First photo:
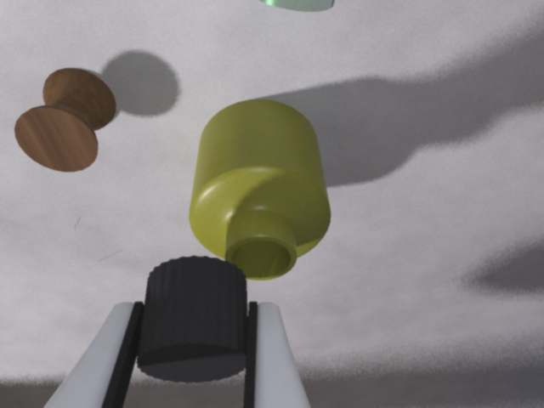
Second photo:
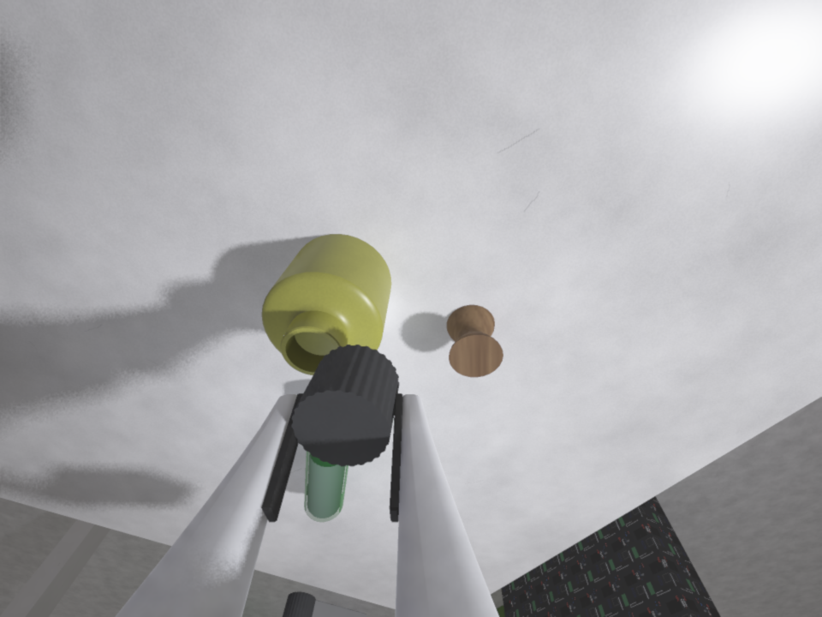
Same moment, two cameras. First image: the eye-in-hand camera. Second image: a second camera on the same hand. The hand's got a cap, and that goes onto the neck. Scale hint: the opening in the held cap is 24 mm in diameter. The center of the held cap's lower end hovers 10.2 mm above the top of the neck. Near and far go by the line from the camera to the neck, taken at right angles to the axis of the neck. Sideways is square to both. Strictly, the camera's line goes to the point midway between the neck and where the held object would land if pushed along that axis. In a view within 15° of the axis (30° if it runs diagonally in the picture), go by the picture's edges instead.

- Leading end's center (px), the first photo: [197, 282]
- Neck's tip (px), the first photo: [261, 259]
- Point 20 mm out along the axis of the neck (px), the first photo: [262, 316]
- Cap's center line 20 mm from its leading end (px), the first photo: [194, 350]
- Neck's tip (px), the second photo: [311, 352]
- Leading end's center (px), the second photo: [358, 380]
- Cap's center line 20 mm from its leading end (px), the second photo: [344, 421]
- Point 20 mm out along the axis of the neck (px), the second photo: [294, 392]
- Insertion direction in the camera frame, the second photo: [0.03, -0.53, 0.85]
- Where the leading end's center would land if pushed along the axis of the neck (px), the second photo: [362, 360]
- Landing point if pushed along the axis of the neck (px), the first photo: [201, 254]

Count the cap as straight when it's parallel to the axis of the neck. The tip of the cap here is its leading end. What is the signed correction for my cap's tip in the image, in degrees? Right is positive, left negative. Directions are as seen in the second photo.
-4°

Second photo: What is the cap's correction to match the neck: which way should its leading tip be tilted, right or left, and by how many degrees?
Left, 4 degrees

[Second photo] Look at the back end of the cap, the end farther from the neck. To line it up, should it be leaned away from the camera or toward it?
Away

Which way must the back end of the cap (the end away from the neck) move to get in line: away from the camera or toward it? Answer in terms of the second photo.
Away from the camera
